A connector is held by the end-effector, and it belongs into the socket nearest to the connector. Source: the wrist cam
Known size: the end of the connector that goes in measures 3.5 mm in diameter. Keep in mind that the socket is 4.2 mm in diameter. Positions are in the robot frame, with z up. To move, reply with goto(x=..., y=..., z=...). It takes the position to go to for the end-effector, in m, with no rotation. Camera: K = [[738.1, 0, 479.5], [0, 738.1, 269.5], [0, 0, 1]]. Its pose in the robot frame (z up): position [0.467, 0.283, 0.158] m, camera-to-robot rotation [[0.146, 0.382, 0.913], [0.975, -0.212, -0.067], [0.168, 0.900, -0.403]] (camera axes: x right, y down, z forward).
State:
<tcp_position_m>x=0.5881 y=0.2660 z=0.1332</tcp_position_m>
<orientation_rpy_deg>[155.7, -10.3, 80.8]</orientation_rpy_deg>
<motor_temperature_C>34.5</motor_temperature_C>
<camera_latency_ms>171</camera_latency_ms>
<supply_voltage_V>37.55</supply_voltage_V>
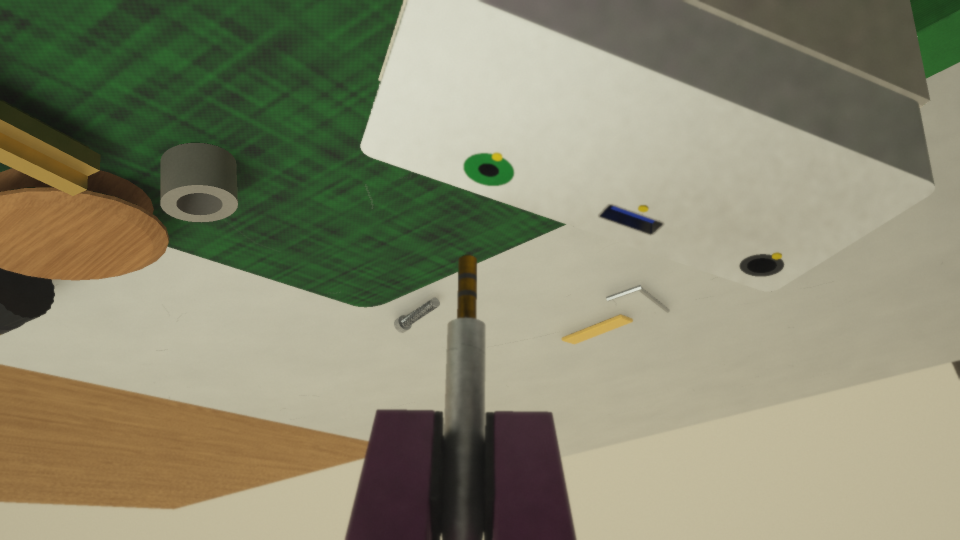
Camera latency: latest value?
171 ms

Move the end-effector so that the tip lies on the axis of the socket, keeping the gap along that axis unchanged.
goto(x=0.5850, y=0.2676, z=0.1332)
